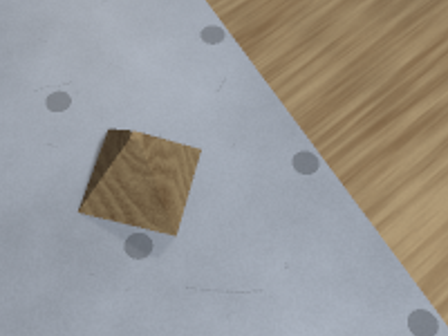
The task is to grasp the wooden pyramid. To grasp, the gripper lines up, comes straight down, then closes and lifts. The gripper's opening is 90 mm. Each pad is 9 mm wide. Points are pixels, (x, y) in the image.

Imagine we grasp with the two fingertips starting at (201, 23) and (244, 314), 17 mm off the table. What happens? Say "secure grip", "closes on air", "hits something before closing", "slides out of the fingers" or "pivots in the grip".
closes on air
